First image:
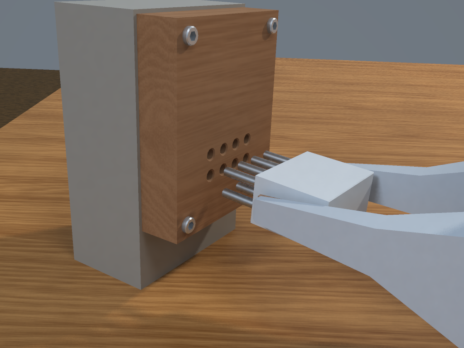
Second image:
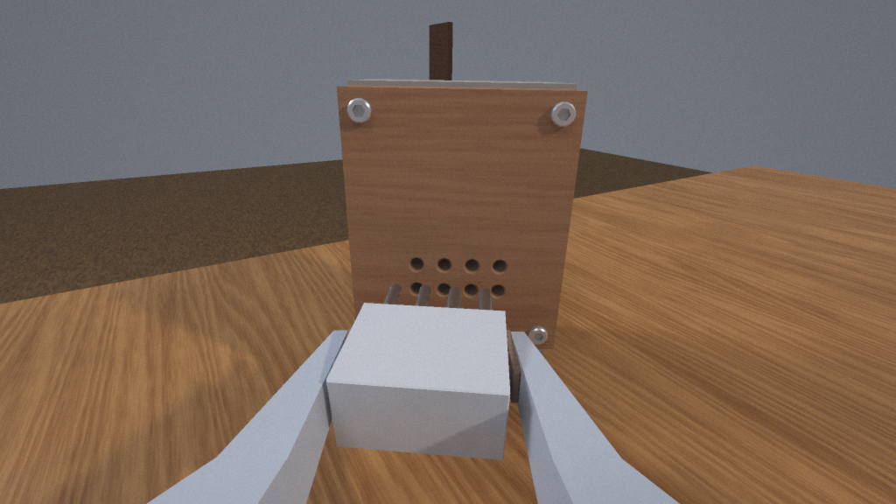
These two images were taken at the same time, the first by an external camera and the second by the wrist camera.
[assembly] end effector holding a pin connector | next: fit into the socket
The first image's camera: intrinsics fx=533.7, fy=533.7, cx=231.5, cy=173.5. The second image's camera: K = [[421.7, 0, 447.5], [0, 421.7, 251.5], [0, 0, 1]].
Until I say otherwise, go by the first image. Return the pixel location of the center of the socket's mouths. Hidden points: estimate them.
[229, 156]

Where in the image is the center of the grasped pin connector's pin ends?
[245, 172]

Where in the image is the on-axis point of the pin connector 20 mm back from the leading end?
[293, 189]

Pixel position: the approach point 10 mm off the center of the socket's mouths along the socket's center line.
[252, 162]

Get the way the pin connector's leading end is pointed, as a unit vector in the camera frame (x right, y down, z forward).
[-0.79, -0.29, 0.53]

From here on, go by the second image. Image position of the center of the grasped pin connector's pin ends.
[440, 303]

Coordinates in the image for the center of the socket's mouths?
[457, 278]

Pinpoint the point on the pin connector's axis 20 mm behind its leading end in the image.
[431, 350]

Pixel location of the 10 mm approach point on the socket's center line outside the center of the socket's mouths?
[457, 294]

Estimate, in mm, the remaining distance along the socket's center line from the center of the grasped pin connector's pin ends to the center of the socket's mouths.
10.3 mm

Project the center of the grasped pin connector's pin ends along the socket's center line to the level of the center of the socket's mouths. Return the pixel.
[441, 286]

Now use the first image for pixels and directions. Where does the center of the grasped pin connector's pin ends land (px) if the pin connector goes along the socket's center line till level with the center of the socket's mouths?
[222, 166]

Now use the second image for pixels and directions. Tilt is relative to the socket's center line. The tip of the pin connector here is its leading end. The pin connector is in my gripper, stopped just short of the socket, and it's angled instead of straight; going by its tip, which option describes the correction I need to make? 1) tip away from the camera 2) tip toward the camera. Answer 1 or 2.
1

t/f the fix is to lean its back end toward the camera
true

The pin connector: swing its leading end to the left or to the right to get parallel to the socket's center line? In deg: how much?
3° left

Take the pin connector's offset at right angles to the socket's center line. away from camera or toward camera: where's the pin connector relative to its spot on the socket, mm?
away from camera, 2.8 mm

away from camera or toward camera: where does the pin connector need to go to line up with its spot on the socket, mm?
toward camera, 2.8 mm
